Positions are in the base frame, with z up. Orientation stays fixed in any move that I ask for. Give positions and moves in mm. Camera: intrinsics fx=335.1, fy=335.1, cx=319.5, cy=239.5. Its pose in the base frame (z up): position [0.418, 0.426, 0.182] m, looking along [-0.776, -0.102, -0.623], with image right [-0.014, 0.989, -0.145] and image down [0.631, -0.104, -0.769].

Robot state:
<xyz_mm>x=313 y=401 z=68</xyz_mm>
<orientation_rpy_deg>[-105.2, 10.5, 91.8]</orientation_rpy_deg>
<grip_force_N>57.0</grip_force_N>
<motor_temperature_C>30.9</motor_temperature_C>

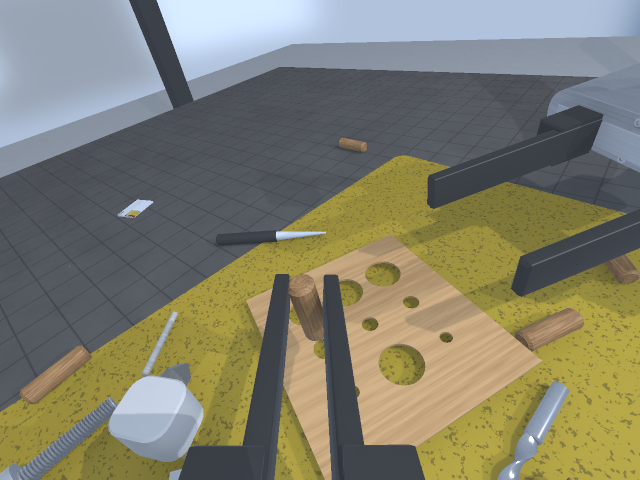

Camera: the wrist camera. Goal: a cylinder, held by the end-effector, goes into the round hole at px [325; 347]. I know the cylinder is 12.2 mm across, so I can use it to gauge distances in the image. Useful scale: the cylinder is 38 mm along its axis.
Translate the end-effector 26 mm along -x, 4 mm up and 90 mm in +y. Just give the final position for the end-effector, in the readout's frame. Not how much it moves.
x=287 y=491 z=72
